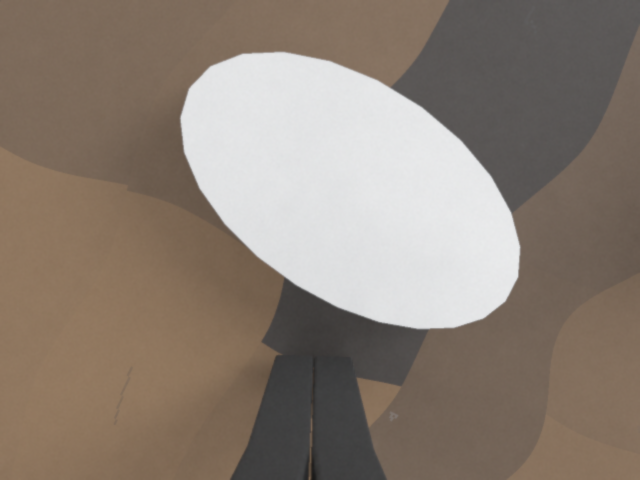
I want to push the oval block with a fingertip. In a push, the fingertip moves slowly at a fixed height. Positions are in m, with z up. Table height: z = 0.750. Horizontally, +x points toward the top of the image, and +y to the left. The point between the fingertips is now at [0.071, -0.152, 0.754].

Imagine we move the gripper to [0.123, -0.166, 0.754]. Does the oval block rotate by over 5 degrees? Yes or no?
Yes

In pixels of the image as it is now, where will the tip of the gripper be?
[382, 155]

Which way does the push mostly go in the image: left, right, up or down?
up

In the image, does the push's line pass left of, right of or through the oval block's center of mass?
Right of it
